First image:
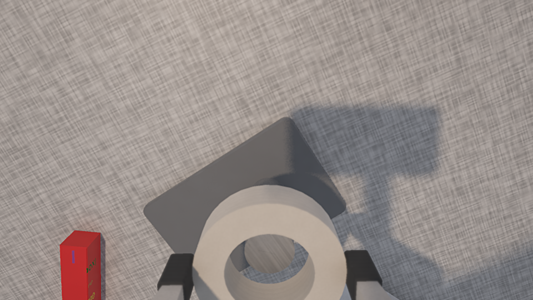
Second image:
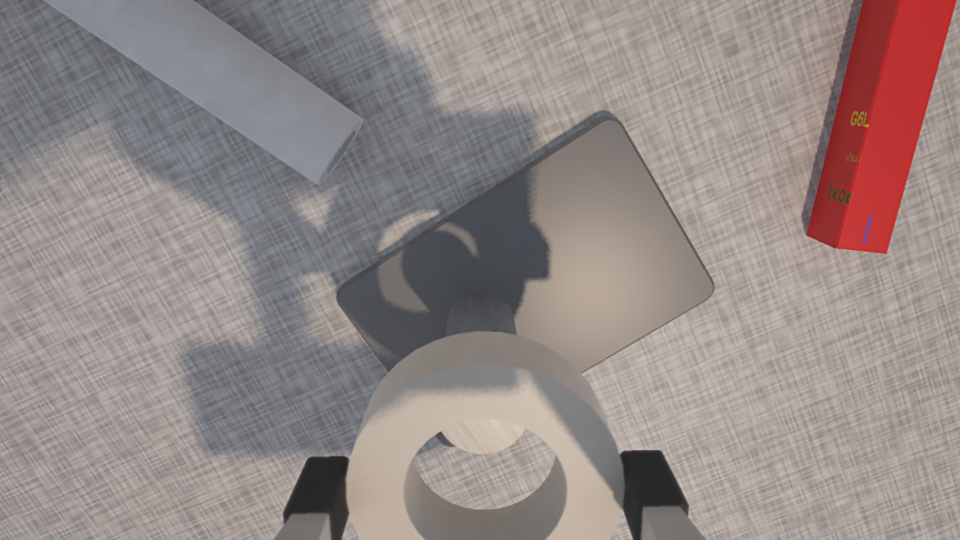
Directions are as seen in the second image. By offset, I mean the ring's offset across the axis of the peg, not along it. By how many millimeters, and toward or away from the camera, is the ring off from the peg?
5.3 mm away from the camera.
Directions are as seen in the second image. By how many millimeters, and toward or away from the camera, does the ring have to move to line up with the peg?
5.3 mm toward the camera.
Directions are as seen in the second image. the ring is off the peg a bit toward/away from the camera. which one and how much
away, 5.3 mm
